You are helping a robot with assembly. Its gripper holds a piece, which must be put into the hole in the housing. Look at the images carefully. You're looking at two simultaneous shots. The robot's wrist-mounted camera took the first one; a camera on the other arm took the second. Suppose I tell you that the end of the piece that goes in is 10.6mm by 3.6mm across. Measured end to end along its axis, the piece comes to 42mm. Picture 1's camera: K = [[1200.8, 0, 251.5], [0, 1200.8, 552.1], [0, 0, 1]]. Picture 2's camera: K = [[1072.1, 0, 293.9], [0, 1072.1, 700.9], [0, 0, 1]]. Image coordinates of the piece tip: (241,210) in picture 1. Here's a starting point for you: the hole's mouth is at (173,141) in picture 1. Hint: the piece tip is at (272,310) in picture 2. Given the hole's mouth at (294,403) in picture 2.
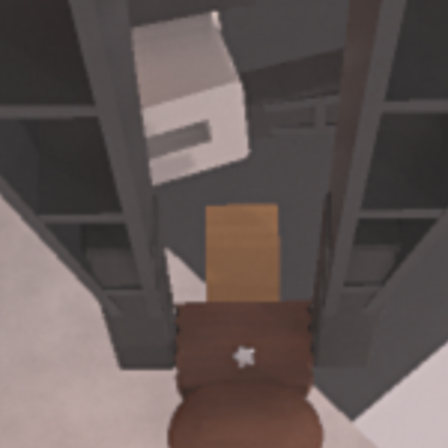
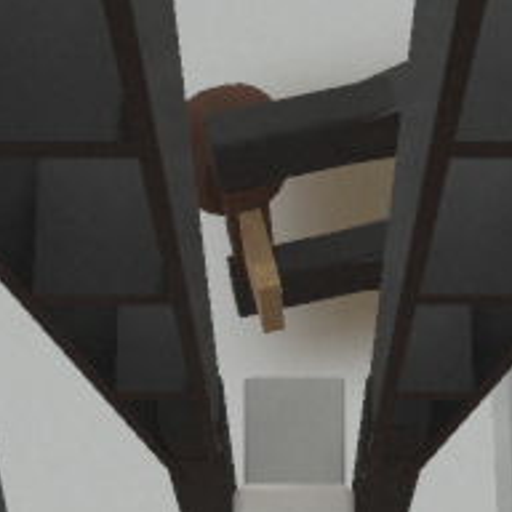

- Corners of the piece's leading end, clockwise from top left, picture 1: (207,205), (275,204), (275,215), (207,216)
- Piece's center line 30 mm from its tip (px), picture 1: (244,404)
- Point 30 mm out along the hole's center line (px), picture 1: (233,298)
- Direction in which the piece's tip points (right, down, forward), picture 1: [-0.02, -0.98, 0.20]
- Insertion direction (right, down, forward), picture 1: [-0.30, -0.86, 0.40]
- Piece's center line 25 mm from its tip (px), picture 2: (242,195)
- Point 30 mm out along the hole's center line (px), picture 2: (294,228)
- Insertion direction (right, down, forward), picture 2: [0.00, 1.00, -0.08]
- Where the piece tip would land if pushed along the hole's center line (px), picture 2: (271,389)
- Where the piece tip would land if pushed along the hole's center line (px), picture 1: (215,146)
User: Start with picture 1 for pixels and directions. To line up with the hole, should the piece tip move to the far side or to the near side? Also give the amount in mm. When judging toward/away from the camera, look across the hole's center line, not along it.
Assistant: Near side, 4.5 mm
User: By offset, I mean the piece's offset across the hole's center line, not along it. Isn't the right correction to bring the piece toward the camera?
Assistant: Yes
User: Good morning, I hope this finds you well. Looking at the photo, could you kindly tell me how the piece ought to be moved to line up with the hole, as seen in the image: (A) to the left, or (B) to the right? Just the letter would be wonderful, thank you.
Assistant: A
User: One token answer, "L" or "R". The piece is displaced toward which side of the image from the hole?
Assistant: R
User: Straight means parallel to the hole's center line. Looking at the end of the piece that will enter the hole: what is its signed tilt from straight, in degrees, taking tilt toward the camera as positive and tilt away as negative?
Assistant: 10°
